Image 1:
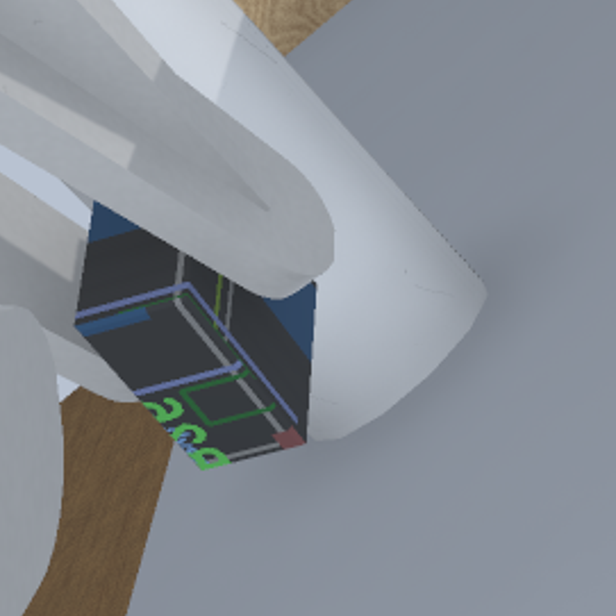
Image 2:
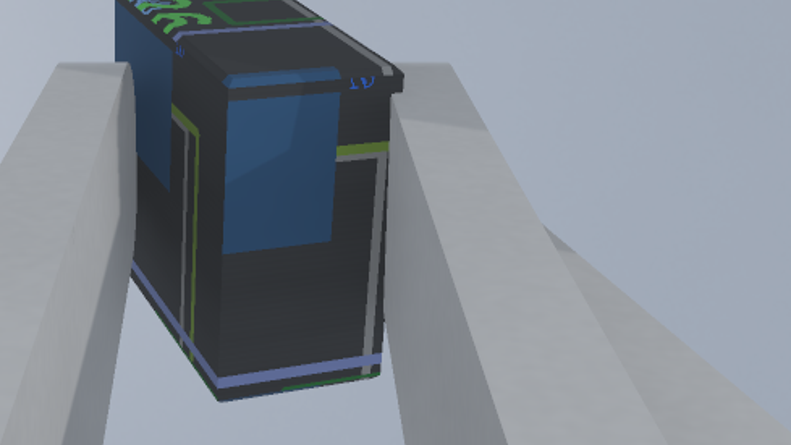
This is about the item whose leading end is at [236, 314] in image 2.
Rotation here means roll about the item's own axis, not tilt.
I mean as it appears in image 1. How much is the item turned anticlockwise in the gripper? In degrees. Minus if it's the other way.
-21

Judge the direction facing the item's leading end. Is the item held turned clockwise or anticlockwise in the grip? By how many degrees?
21 degrees clockwise
